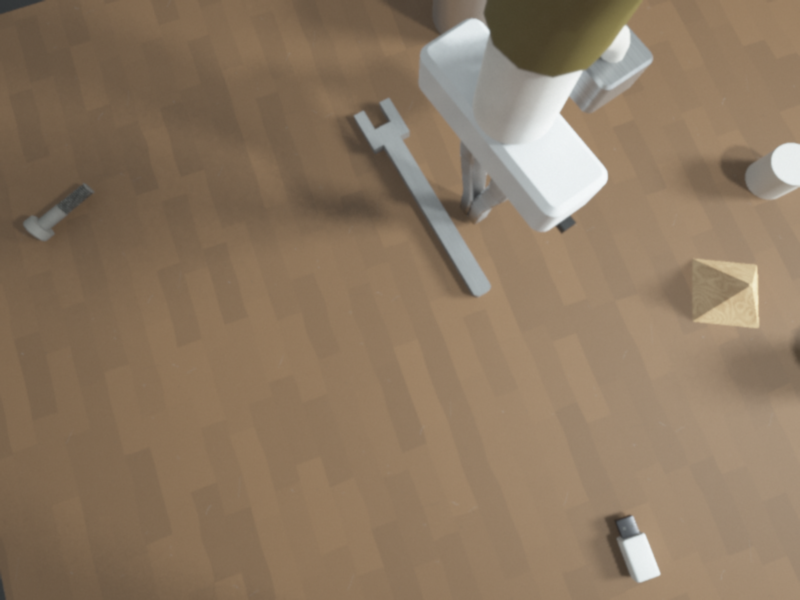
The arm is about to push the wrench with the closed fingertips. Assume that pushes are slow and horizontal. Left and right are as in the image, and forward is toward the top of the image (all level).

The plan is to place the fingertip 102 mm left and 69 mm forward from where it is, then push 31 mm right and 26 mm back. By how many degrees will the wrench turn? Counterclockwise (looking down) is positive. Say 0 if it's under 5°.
0

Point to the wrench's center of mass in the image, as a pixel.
(420, 189)
